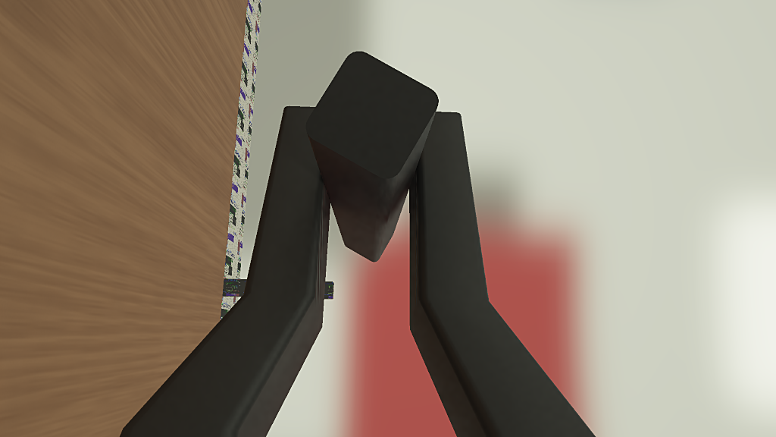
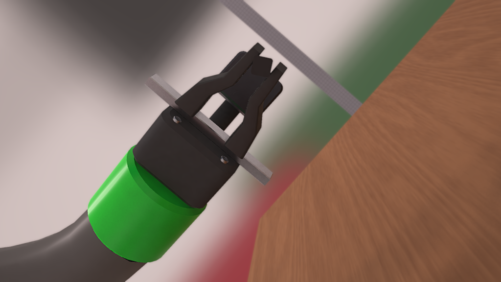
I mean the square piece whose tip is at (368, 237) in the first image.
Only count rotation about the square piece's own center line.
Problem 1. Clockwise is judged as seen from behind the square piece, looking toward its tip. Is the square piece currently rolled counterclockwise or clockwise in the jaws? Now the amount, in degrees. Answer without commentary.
Clockwise, 28 deg
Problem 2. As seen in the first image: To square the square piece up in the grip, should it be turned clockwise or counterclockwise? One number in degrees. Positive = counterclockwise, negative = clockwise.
28
